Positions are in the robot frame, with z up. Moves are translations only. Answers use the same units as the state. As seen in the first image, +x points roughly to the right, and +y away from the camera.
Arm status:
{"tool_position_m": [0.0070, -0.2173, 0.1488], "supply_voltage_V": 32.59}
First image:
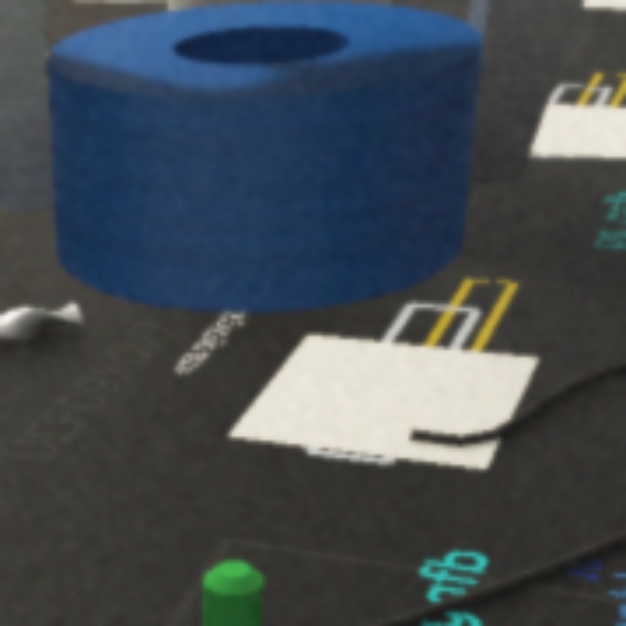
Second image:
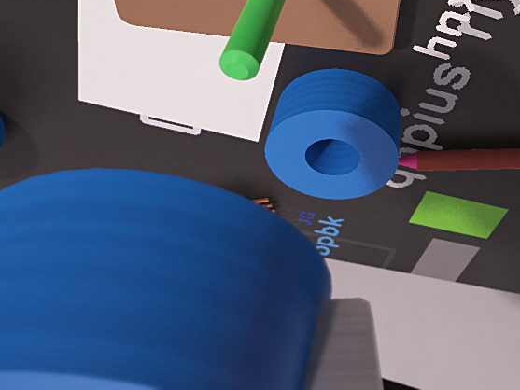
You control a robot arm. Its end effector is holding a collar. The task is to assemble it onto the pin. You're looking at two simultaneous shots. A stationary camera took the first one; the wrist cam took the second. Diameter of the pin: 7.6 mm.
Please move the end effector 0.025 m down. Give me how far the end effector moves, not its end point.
[0.0000, 0.0000, -0.0250]
